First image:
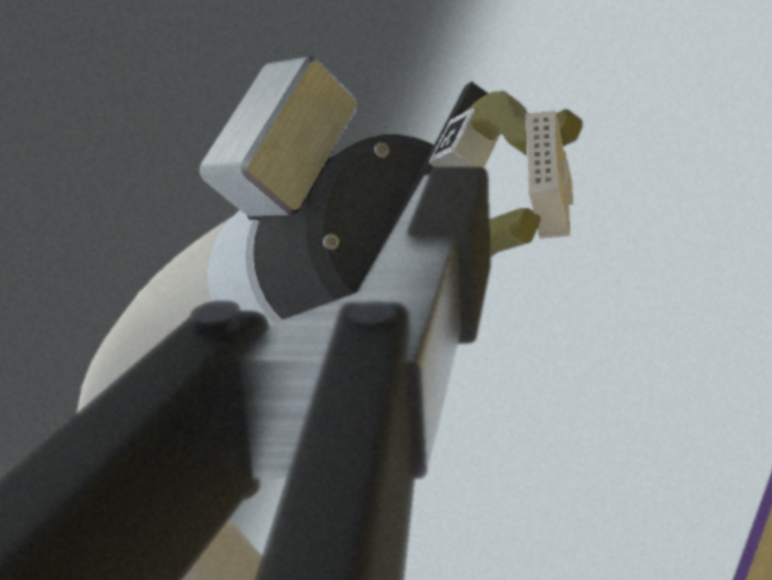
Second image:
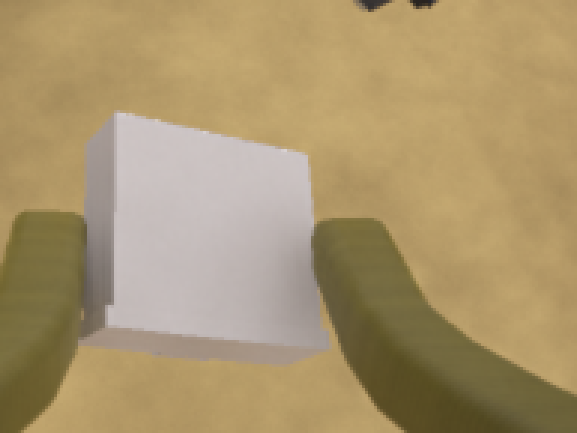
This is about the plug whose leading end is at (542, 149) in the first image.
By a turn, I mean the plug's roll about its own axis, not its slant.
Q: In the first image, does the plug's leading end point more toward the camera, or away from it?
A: toward

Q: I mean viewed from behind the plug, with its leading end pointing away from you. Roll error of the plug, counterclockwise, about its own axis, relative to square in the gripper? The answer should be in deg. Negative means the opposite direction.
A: -24.1
